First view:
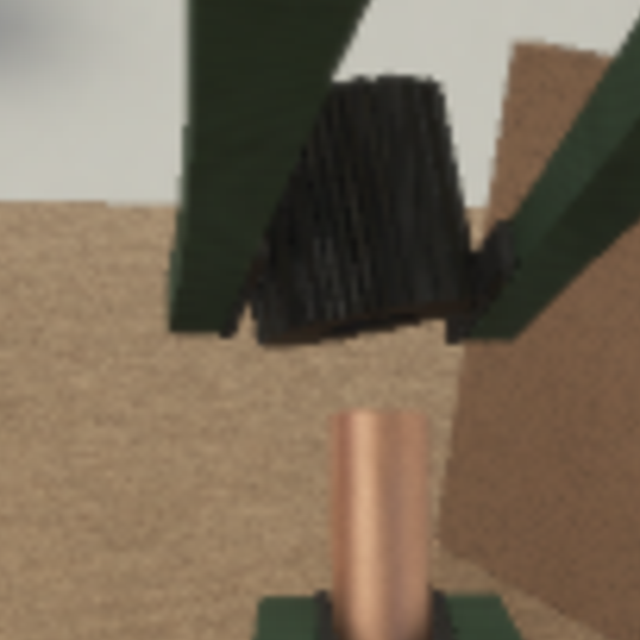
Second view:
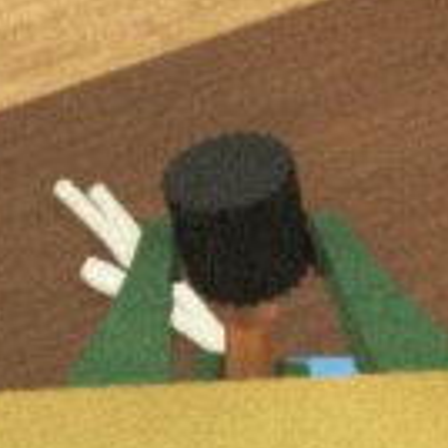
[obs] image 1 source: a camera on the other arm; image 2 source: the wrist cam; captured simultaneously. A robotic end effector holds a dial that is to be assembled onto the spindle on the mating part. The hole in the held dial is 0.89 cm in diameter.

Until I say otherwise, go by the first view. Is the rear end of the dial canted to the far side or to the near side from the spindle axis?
near side

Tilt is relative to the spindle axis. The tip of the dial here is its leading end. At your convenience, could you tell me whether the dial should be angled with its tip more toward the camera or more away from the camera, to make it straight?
Toward

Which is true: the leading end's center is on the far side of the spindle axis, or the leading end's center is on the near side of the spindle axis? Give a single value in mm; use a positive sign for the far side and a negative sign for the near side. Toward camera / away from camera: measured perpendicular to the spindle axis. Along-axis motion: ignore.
1.9

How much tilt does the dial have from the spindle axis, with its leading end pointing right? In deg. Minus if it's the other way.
10
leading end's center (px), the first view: (370, 324)
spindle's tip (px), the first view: (378, 415)
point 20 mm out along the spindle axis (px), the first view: (374, 187)
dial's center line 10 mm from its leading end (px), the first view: (348, 212)
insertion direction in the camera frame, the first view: [0.02, 1.00, -0.05]
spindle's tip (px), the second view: (250, 310)
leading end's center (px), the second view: (249, 263)
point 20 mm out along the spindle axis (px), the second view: (251, 213)
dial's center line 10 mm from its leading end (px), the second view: (238, 216)
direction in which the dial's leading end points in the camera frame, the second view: [0.20, 0.79, 0.57]
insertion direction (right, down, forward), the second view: [0.01, 0.82, 0.57]
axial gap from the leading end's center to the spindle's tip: 8.3 mm
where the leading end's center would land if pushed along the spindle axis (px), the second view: (249, 302)
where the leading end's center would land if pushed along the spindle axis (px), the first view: (372, 418)

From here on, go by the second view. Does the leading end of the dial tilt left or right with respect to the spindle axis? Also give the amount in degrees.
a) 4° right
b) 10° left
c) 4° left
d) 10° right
d

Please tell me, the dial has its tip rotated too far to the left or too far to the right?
Too far to the right.
